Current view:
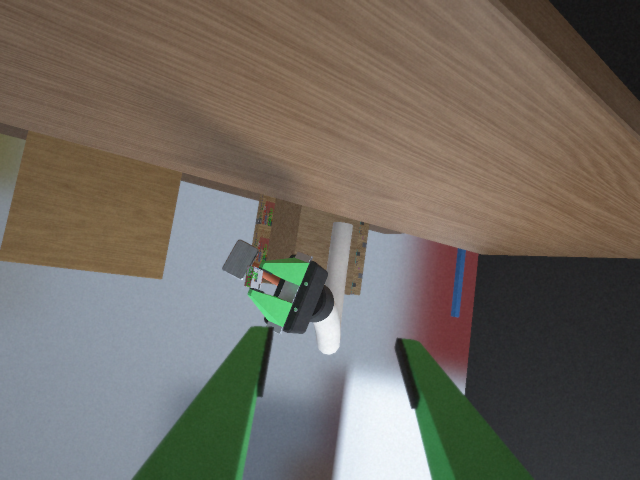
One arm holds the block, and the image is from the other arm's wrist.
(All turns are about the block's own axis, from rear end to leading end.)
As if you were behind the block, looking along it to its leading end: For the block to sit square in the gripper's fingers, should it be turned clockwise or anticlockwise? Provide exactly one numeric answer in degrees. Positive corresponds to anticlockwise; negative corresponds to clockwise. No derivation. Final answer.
+14

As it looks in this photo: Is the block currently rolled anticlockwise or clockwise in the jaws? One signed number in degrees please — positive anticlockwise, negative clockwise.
+14

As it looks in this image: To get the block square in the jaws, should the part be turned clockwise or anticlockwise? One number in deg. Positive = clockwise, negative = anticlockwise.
+14

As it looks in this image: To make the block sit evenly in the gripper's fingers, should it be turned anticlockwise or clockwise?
clockwise
